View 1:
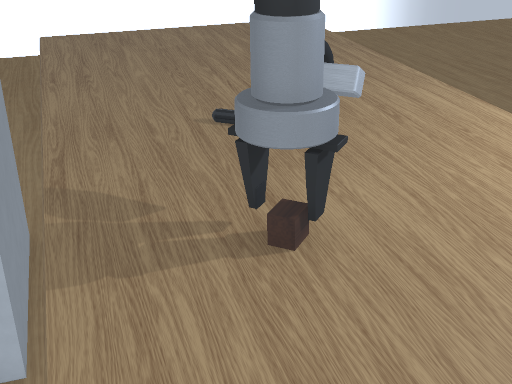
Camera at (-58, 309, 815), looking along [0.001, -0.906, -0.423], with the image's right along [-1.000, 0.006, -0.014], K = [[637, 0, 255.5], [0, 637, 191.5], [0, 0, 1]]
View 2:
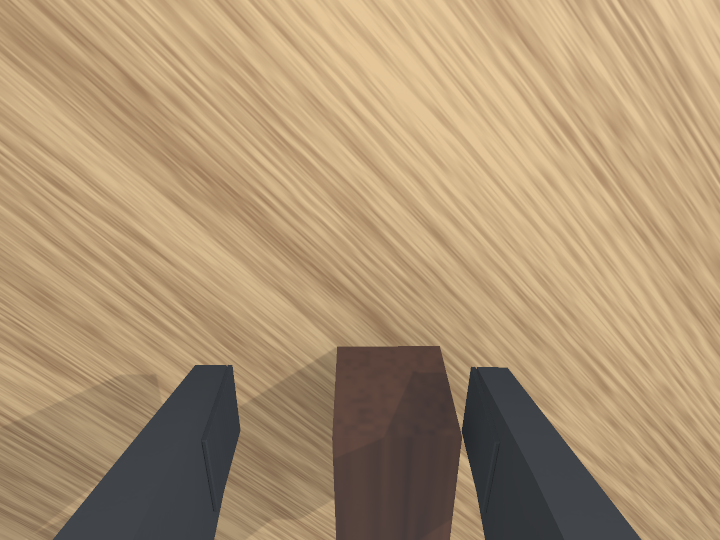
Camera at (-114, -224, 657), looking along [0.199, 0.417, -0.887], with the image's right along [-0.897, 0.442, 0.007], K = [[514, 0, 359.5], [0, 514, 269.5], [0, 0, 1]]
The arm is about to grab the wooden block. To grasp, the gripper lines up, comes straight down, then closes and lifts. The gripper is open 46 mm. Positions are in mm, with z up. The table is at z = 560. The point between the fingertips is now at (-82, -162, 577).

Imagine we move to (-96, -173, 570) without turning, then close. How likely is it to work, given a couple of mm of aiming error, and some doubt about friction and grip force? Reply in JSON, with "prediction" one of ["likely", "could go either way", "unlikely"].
{"prediction": "unlikely"}

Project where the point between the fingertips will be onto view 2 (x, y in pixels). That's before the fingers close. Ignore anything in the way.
(388, 308)

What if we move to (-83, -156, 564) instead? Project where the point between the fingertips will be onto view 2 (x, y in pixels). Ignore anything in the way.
(365, 377)

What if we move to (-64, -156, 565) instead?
(293, 405)

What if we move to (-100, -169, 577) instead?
(419, 336)

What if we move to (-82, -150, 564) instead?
(375, 393)

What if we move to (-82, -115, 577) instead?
(438, 533)

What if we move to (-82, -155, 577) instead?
(365, 419)

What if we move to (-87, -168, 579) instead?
(358, 374)
